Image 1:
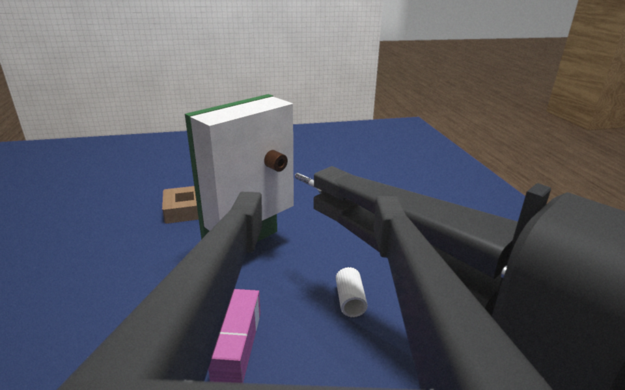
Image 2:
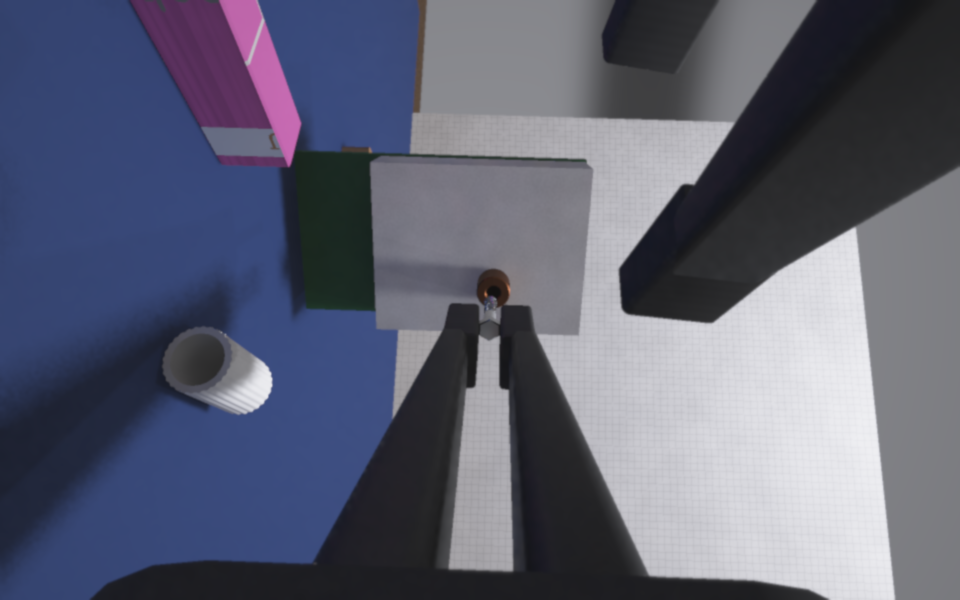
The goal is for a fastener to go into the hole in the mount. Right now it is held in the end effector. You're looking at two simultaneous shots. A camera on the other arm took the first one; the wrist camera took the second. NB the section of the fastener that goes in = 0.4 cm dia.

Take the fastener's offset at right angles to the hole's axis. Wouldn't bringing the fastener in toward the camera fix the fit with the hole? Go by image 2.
No

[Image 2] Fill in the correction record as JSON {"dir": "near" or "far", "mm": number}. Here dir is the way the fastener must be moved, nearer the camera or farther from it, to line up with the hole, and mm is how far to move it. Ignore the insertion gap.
{"dir": "far", "mm": 4}

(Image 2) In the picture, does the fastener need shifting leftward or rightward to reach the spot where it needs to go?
It needs shifting rightward.
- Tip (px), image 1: (296, 175)
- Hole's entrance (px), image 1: (281, 163)
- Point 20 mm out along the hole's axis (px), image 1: (301, 173)
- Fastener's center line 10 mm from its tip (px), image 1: (307, 180)
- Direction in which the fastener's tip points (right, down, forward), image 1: [-0.71, -0.35, 0.62]
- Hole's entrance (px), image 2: (493, 293)
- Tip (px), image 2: (490, 301)
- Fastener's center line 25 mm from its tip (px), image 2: (489, 330)
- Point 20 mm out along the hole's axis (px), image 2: (492, 312)
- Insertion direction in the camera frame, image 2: [0.02, -0.33, 0.94]
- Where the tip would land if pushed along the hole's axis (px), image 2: (491, 283)
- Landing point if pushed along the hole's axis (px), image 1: (277, 166)
